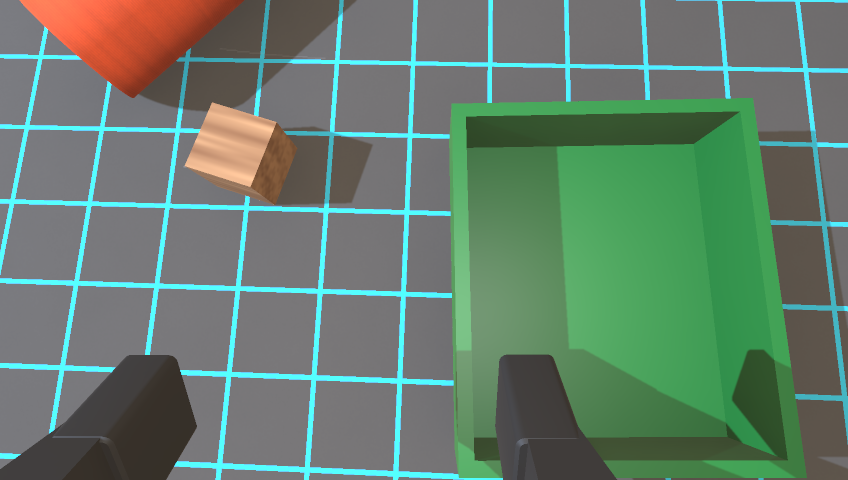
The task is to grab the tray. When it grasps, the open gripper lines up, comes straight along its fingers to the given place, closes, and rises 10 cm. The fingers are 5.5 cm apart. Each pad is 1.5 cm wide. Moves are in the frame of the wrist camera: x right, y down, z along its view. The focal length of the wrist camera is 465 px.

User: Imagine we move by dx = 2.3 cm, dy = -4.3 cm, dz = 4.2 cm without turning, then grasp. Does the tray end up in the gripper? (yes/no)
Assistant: no

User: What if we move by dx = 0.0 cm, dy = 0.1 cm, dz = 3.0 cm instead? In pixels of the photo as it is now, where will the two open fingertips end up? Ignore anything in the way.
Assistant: (250, 354) and (477, 354)

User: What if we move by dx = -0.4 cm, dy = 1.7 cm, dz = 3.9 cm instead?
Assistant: (248, 409) and (458, 410)

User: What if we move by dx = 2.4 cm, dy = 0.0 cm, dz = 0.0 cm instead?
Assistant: (321, 392) and (631, 393)

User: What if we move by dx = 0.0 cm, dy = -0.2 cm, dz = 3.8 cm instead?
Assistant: (262, 335) and (473, 334)

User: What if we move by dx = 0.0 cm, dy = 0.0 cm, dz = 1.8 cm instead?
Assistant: (230, 365) and (483, 365)

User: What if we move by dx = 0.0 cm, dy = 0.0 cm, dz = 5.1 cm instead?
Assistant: (278, 334) and (468, 334)
